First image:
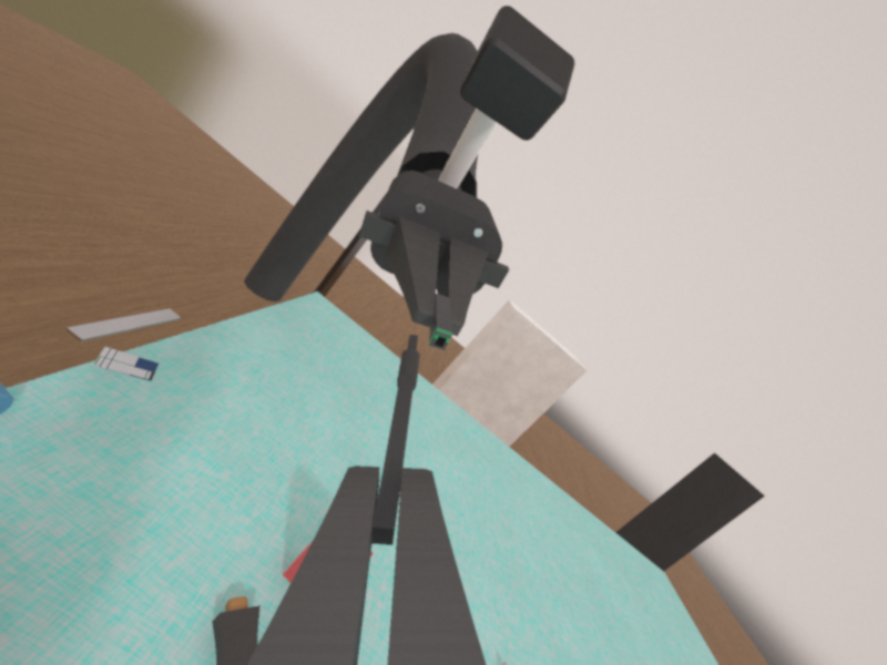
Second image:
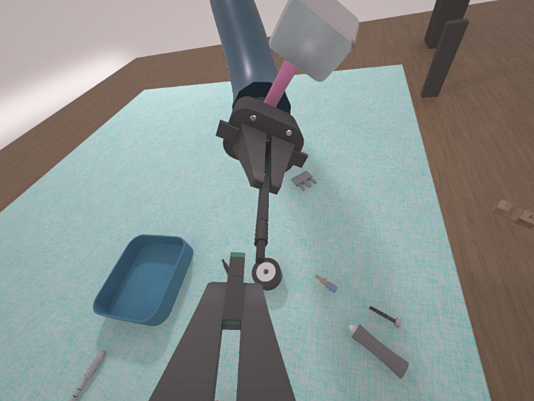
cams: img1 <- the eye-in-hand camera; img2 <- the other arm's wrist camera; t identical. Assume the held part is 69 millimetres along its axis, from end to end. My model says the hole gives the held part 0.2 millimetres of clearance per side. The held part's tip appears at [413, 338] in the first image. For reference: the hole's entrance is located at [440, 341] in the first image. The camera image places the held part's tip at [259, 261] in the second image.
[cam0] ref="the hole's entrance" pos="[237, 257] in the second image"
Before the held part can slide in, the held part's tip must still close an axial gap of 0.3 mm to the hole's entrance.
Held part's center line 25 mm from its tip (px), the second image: [262, 222]
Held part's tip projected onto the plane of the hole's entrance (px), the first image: [413, 338]
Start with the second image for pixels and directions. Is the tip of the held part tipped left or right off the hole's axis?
Left
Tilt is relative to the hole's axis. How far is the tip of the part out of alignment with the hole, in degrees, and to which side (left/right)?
3.1 degrees, left
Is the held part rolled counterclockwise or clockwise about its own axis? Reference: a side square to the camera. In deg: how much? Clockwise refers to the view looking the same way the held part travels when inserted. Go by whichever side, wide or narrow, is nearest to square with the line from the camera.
Can't tell exactly from this view: probably between 4.0° clockwise and 32.0° counterclockwise. A closer look or another angle would help.
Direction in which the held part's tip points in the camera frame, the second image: [-0.02, 0.59, -0.81]
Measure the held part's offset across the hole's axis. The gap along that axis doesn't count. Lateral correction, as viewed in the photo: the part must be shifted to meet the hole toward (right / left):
Left
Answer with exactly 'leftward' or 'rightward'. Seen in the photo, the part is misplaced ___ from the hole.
rightward
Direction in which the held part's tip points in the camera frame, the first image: [0.02, -0.58, 0.82]
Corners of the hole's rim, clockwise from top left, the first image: [438, 335], [447, 338], [442, 347], [433, 345]
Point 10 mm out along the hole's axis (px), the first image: [441, 359]
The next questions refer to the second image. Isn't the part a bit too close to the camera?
No
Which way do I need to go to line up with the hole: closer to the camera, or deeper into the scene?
Closer to the camera.
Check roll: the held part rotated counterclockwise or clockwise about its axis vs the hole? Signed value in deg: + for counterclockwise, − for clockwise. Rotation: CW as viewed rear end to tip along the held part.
+16.3
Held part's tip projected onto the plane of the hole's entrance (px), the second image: [259, 261]
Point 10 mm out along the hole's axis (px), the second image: [239, 240]
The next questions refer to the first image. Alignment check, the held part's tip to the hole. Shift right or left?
Right
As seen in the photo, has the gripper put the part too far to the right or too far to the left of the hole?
It has put it too far to the left.
